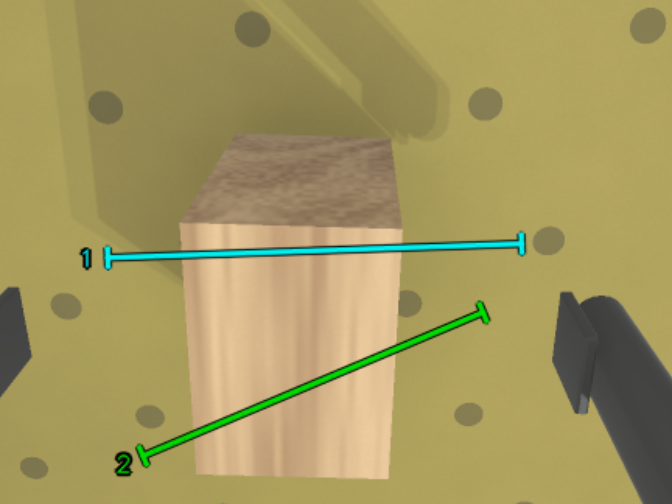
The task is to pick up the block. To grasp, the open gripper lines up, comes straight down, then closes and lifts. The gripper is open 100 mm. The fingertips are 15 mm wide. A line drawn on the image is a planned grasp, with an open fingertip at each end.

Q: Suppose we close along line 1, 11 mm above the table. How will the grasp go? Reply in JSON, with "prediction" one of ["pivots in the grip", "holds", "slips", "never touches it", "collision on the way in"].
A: {"prediction": "holds"}
